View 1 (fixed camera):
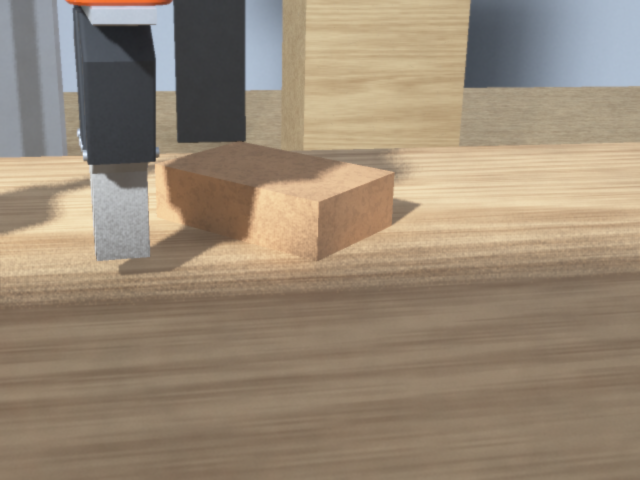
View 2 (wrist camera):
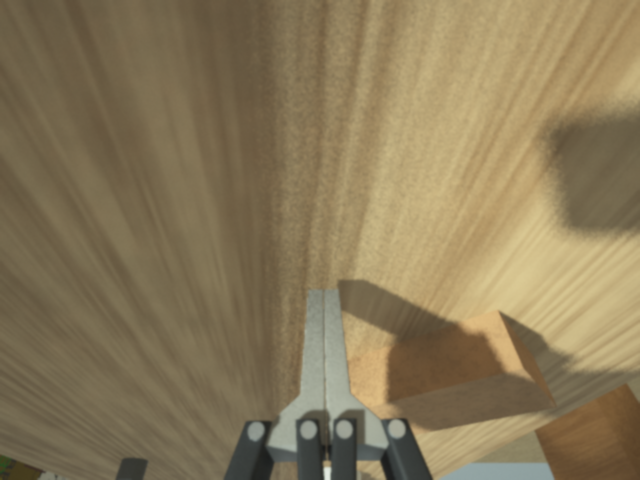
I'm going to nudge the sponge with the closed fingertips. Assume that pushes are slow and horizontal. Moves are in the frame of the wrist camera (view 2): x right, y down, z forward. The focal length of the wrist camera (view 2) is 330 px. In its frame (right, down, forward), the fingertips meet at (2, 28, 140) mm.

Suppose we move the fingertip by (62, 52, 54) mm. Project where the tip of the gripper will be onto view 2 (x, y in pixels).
(428, 374)

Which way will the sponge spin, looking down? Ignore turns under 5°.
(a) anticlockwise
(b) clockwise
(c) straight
c
